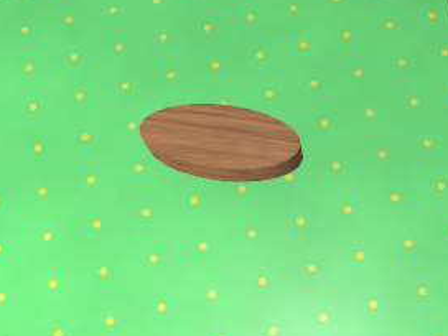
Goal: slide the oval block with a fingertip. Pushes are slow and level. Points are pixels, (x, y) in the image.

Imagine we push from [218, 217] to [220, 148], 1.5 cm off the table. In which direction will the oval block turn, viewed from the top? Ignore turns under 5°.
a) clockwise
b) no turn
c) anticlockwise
b
